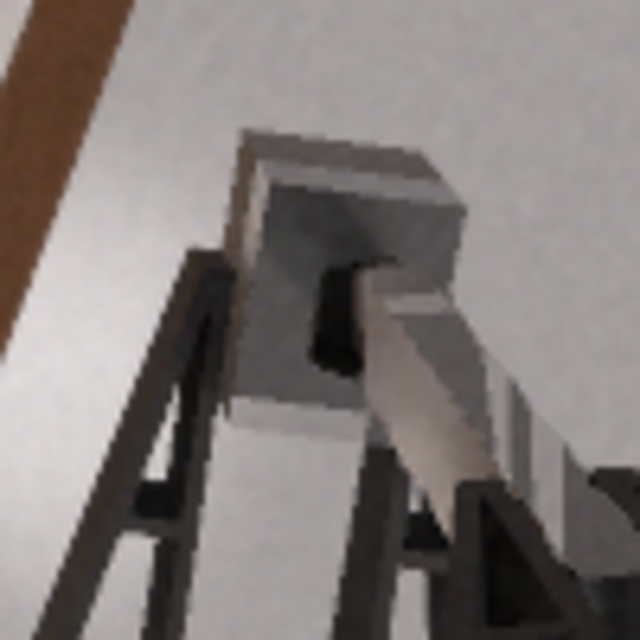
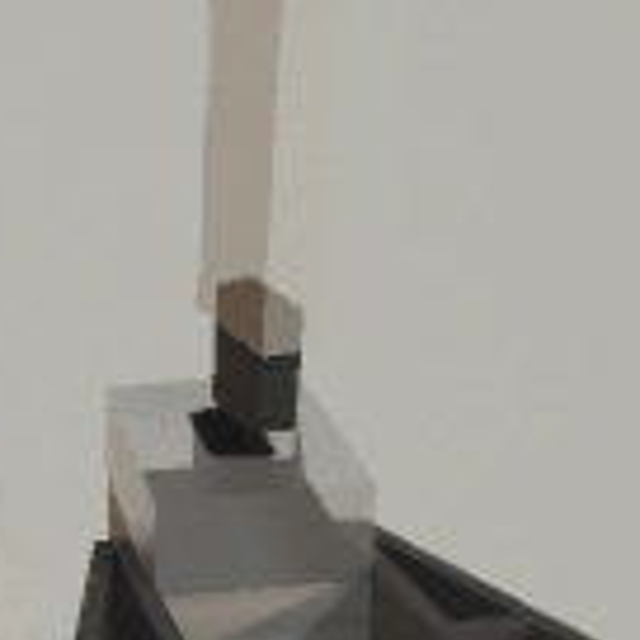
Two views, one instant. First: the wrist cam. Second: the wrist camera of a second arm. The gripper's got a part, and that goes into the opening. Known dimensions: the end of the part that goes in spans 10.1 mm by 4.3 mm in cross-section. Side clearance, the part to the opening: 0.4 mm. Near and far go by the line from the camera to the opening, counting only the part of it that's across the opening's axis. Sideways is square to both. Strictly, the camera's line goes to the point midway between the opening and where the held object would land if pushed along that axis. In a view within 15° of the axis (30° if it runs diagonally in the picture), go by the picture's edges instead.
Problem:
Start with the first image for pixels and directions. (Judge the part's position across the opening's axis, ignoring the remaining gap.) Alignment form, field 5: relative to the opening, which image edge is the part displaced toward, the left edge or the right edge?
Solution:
Right edge
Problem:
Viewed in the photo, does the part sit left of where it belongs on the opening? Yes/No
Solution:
No
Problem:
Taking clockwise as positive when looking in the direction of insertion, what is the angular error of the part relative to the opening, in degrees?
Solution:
-13°
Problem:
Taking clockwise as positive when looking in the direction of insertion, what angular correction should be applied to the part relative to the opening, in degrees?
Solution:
13°
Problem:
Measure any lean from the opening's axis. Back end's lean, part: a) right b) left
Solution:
a
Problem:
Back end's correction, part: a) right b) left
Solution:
b
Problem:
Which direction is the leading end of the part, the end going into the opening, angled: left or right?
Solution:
left
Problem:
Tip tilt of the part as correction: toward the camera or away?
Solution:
As correction, the tip should be tilted 2° away from the camera.
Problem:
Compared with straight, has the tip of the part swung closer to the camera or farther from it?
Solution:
closer
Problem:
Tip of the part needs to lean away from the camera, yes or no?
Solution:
Yes
